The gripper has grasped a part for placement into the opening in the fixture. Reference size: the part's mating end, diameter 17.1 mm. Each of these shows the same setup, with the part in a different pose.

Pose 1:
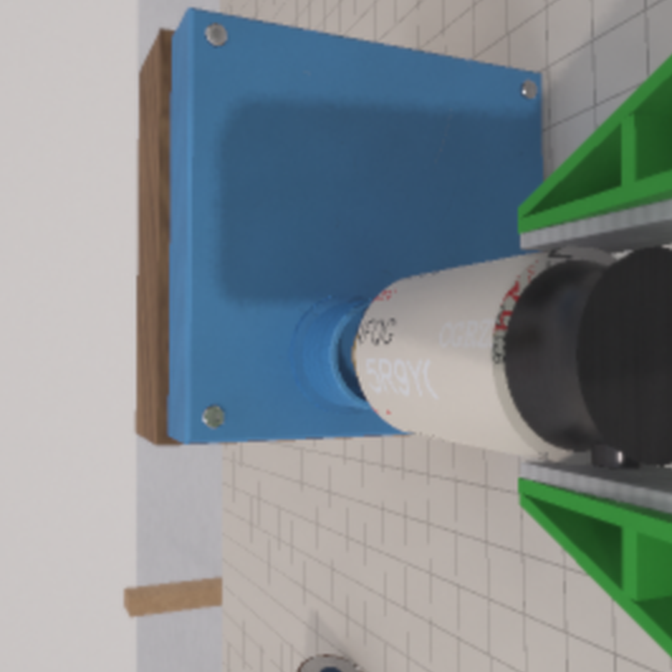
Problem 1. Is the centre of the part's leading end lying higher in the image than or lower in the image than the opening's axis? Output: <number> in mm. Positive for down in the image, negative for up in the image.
0
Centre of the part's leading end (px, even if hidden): (390, 354)
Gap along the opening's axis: 4 mm

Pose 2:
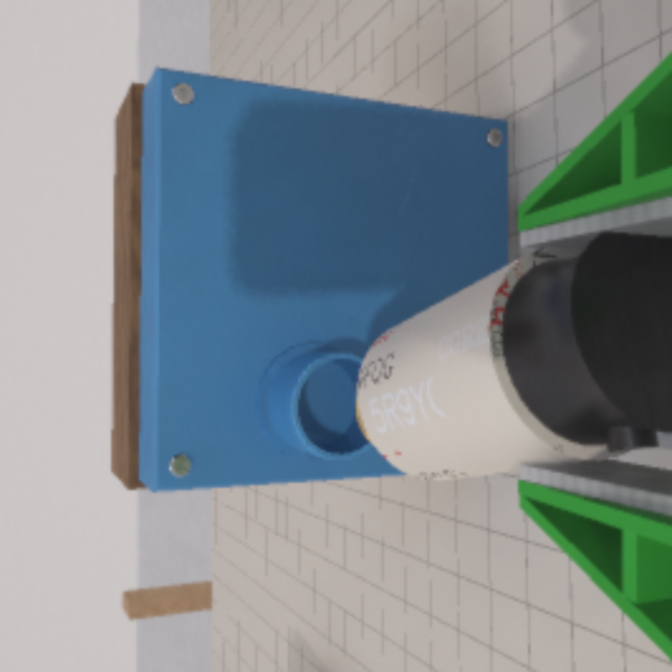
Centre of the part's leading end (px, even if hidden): (394, 410)
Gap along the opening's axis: 12 mm
